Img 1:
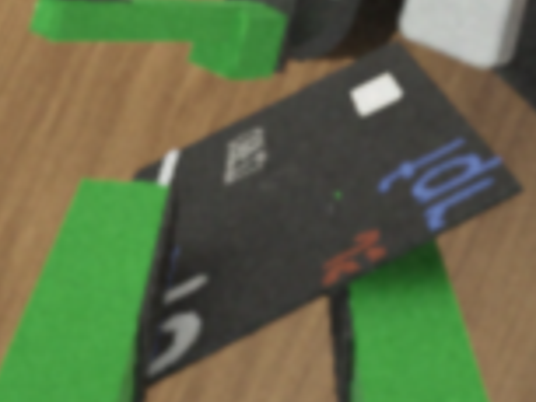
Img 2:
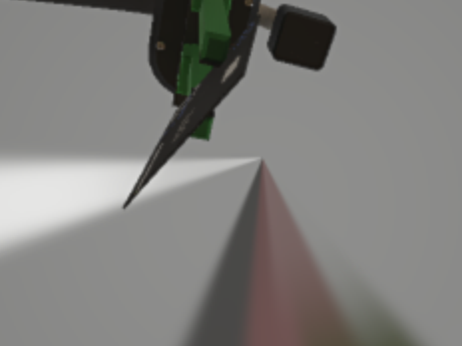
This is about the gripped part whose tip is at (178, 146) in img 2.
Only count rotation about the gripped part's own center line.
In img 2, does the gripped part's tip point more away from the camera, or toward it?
Toward
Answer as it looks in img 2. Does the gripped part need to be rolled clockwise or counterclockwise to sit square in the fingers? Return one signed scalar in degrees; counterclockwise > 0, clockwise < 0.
28.3
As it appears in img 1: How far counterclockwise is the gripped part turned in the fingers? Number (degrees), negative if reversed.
28.3
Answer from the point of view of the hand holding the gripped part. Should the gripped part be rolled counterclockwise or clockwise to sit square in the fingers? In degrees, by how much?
28.3 degrees clockwise
